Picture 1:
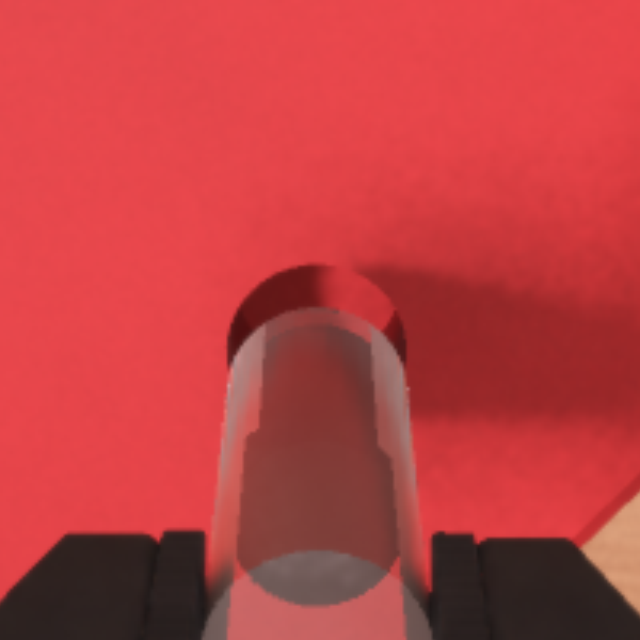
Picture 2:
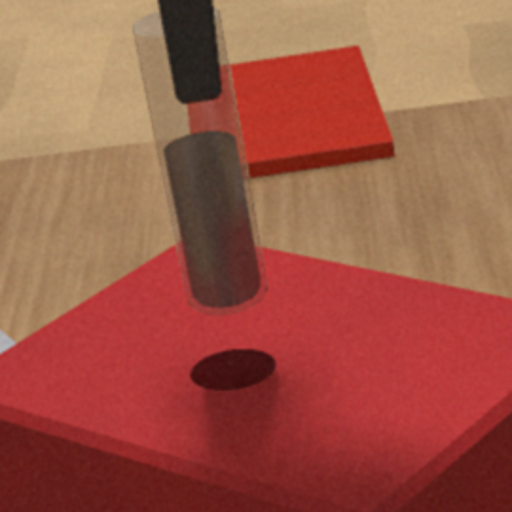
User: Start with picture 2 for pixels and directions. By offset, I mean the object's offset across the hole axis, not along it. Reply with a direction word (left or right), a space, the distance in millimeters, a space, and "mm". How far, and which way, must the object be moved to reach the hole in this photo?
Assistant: left 1 mm
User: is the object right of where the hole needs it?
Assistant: yes
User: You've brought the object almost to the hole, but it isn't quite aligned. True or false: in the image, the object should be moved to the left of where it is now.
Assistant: True
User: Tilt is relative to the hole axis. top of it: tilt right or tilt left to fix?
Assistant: right
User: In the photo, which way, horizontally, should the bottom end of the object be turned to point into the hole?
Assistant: Left
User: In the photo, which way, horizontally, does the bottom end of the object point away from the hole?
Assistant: Right
